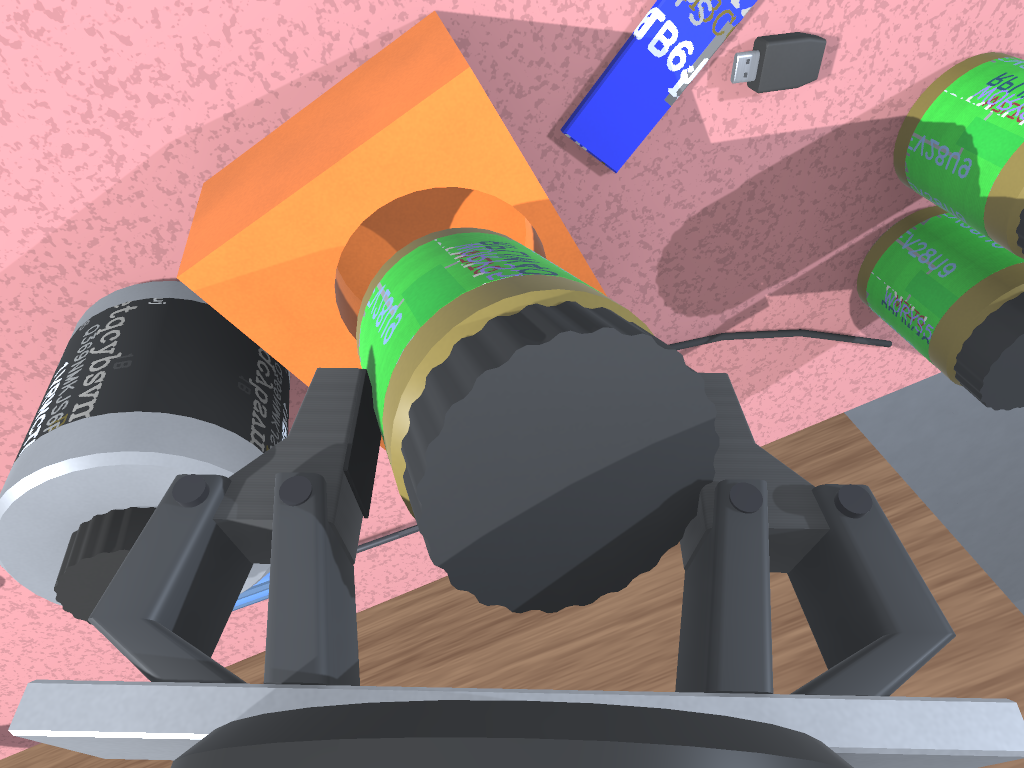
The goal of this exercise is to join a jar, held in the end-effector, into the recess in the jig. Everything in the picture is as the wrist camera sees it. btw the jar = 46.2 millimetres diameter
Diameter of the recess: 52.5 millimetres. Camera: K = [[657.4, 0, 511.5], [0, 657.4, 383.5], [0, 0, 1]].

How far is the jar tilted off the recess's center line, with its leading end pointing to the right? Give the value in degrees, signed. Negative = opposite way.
-8

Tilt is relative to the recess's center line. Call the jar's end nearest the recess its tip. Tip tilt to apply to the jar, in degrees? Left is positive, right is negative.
-8°

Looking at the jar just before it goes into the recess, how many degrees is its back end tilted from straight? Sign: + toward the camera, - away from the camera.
+16°

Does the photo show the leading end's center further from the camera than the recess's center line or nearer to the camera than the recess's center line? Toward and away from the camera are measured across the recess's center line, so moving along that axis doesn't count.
nearer

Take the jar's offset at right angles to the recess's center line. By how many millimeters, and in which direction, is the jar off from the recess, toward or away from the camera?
1.4 mm toward the camera

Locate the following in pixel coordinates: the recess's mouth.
(444, 288)

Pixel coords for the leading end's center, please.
(461, 330)

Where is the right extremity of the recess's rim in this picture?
(546, 260)

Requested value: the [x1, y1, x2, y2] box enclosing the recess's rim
[334, 187, 547, 371]

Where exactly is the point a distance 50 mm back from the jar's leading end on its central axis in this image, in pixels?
(537, 429)

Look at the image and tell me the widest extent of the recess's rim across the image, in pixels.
214 px

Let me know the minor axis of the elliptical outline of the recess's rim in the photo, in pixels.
182 px

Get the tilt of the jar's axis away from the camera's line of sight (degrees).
23 degrees

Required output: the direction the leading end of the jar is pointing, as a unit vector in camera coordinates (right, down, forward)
[-0.31, -0.38, 0.87]

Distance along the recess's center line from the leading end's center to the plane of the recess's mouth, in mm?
20.0 mm

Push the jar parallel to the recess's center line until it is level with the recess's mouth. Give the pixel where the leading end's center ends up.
(447, 283)

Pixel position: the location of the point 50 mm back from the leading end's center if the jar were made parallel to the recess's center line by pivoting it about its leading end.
(511, 504)
